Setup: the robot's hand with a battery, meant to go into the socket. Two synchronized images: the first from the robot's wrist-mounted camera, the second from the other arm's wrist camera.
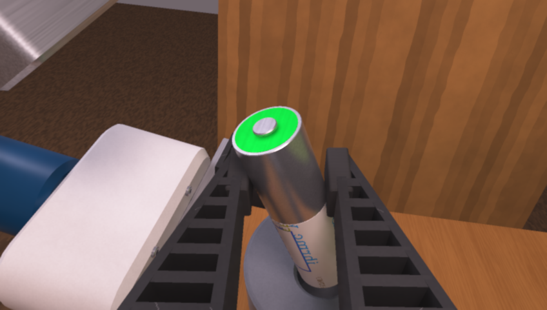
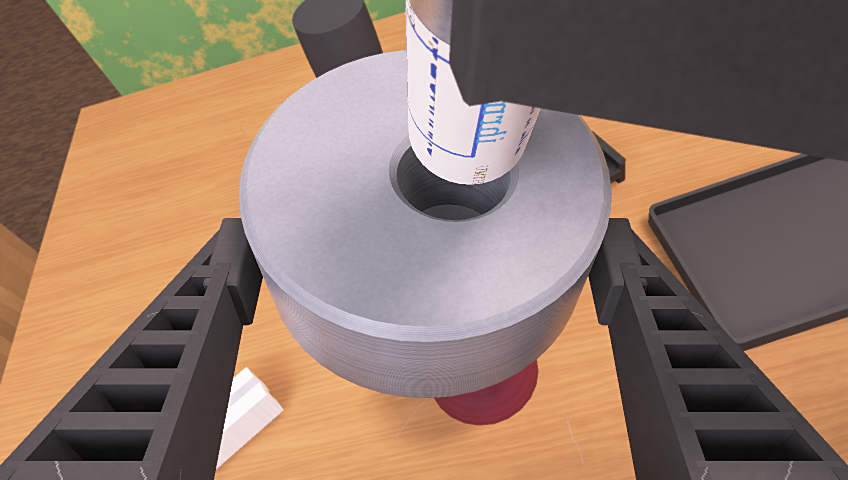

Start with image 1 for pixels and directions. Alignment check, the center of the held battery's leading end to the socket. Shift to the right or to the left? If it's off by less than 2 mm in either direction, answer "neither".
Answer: neither
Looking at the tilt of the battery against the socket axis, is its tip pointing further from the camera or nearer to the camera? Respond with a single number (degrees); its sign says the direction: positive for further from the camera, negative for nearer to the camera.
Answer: 0
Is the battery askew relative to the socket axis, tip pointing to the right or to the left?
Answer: right
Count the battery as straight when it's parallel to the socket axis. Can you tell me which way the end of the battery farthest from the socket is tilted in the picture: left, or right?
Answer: Left
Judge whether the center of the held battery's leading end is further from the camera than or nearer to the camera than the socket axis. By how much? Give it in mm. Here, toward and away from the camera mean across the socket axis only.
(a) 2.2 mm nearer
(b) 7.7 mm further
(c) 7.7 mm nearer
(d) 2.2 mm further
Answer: a
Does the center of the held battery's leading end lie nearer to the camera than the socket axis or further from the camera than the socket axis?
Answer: nearer
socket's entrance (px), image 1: (323, 271)
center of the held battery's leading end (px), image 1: (325, 263)
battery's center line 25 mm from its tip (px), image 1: (308, 225)
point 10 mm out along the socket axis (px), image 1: (324, 258)
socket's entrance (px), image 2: (453, 168)
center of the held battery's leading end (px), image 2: (468, 129)
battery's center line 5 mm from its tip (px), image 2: (470, 116)
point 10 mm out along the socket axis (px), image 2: (455, 131)
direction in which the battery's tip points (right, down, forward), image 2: [-0.02, 0.28, 0.96]
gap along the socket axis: 10.0 mm
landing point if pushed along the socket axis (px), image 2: (465, 166)
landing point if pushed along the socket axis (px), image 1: (323, 276)
